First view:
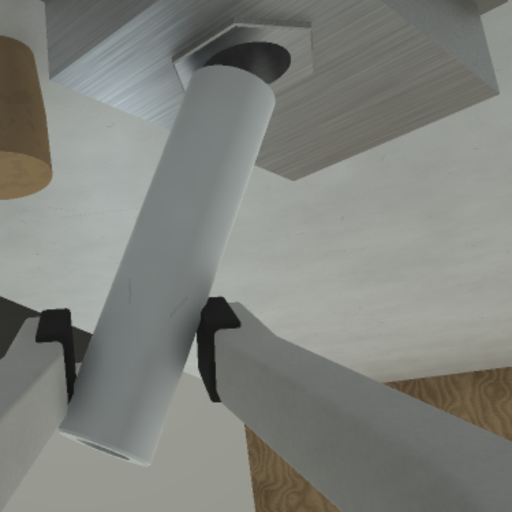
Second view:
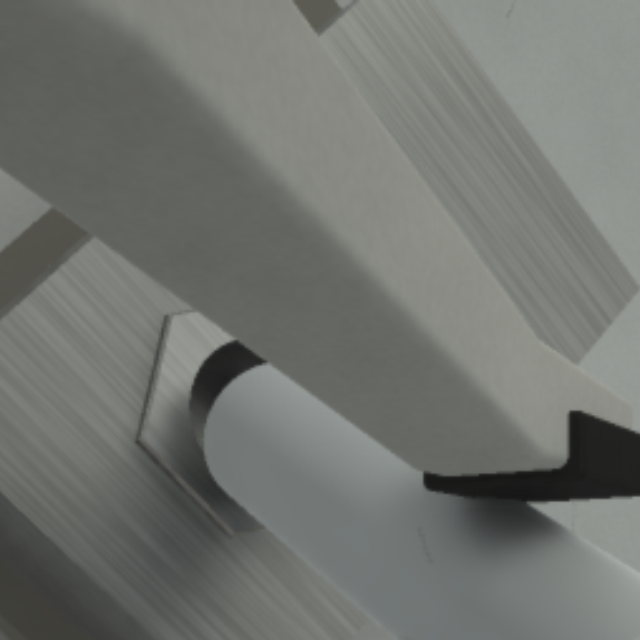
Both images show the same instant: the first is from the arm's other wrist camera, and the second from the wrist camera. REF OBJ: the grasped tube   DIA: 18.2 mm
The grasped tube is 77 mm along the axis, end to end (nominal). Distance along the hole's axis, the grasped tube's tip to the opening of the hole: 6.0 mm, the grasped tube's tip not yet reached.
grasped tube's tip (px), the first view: (231, 93)
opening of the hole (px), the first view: (245, 68)
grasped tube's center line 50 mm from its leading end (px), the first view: (151, 313)
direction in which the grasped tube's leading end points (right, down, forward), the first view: [0.36, -0.90, 0.24]
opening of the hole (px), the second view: (261, 412)
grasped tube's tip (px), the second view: (275, 435)
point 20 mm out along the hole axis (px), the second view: (336, 388)
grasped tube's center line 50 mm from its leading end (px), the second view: (490, 594)
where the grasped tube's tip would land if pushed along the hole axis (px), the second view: (254, 441)
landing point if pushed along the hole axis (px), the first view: (228, 67)

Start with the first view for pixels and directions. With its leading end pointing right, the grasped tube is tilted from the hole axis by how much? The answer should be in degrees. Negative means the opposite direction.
24

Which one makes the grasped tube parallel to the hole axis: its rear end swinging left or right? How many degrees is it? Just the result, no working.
right, 24°

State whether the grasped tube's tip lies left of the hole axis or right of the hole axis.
left

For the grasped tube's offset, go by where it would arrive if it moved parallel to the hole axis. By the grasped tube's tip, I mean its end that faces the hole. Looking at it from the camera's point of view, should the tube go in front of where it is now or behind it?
behind

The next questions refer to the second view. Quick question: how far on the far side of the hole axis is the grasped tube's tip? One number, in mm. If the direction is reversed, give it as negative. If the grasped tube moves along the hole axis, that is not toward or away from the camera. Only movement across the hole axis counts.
-2.1
